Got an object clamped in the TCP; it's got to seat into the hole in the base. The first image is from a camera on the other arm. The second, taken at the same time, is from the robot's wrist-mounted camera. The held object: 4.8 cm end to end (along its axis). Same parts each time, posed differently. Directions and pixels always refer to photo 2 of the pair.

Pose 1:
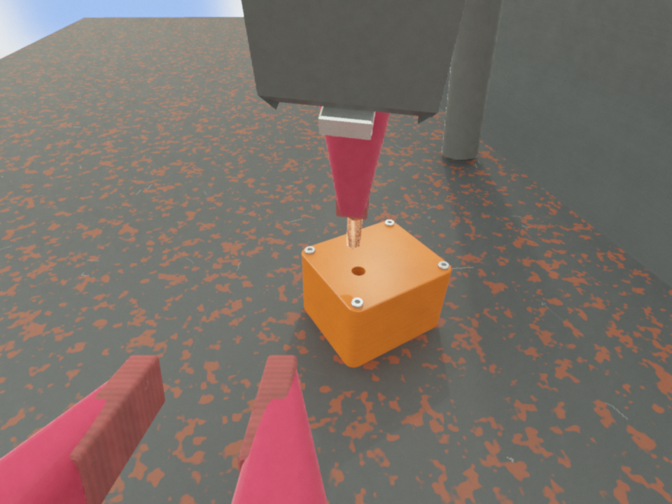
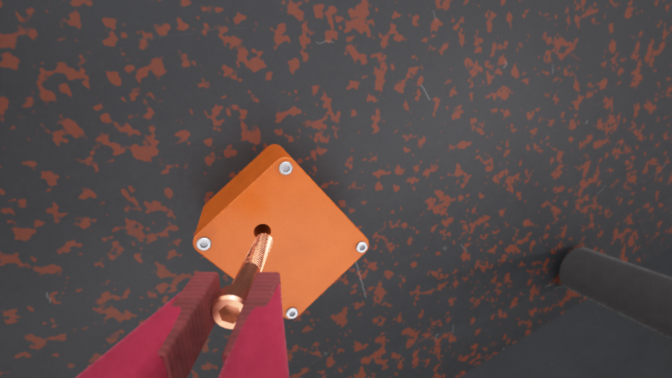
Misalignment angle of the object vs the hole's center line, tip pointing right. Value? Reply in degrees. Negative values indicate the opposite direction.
17
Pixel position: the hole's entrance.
(262, 231)

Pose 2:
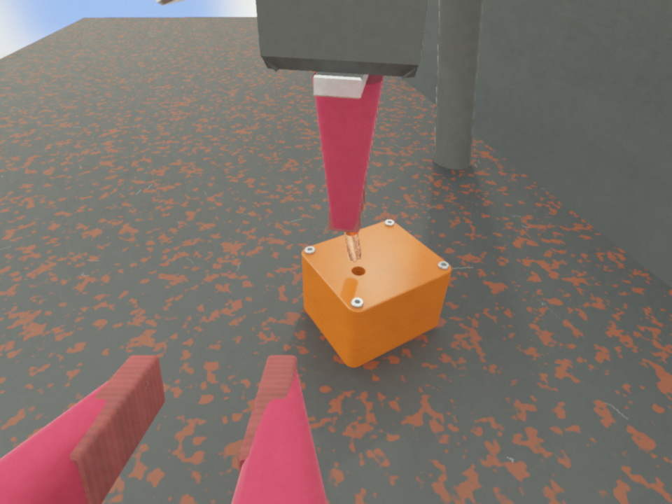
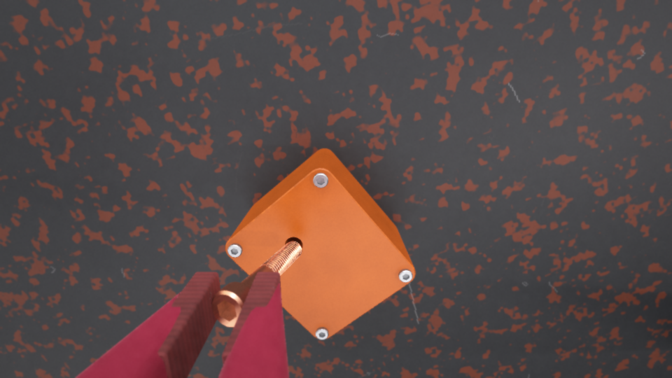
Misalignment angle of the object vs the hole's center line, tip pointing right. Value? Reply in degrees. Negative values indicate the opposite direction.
18
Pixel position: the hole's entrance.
(293, 245)
